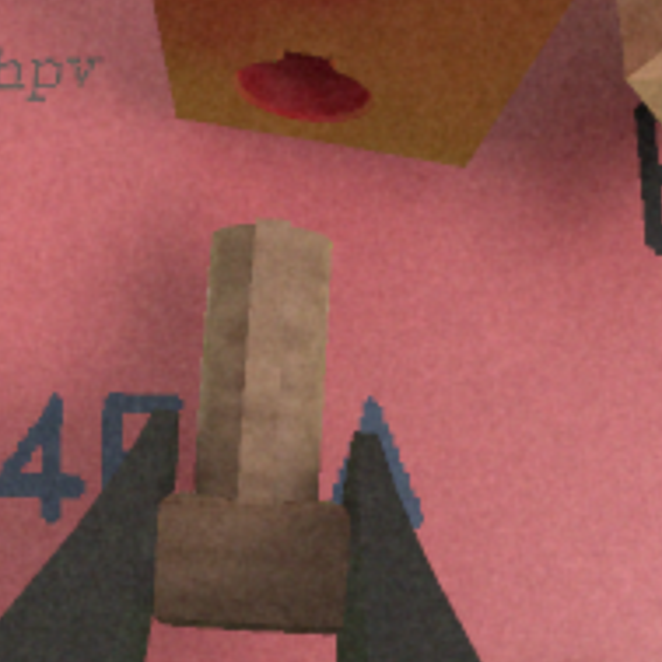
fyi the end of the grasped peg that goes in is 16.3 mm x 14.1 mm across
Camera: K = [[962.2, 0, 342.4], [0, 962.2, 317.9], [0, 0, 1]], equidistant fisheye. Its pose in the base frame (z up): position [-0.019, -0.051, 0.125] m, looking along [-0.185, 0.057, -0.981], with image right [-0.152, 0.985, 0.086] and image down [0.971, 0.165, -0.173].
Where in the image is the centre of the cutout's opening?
(302, 93)

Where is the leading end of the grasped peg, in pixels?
(272, 240)

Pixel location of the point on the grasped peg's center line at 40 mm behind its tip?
(250, 587)

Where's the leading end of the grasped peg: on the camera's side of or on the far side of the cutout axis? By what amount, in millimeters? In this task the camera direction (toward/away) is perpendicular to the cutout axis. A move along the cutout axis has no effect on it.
Far side, 2.6 mm

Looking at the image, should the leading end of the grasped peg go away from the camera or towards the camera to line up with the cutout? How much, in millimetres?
Towards, 2.6 mm

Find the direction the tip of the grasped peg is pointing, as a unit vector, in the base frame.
[-0.99, -0.10, 0.01]

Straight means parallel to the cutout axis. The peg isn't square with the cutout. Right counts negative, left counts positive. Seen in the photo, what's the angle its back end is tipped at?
-5.8°

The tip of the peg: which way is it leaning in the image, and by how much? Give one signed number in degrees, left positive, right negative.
5.8°

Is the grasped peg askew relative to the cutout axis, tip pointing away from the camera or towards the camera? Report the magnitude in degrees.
Towards, 0.3 deg

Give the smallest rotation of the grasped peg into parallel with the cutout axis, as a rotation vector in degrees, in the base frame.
[0, 0, -6]
